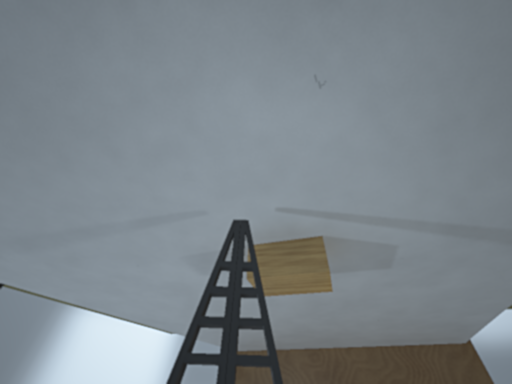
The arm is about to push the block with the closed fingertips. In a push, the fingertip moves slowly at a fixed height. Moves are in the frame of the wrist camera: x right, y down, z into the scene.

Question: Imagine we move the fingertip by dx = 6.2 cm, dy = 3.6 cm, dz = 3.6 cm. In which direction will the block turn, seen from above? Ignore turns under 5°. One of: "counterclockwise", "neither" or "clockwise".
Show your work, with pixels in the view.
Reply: The push goes from (241, 221) to (323, 260).
In the view, it goes mostly right.
The center of mass is at (290, 268).
The push's line passes above the center of mass.
Pushing right, above the center of mass, turns it clockwise.
Answer: clockwise

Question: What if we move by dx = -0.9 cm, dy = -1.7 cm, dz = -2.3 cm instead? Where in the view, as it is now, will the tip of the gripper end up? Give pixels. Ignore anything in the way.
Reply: (219, 195)

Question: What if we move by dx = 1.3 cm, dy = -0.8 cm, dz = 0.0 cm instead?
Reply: (261, 207)

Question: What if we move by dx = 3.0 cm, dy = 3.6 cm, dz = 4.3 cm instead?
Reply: (281, 258)

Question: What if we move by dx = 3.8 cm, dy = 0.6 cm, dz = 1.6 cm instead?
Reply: (297, 226)

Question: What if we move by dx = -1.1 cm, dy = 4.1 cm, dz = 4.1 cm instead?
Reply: (231, 264)
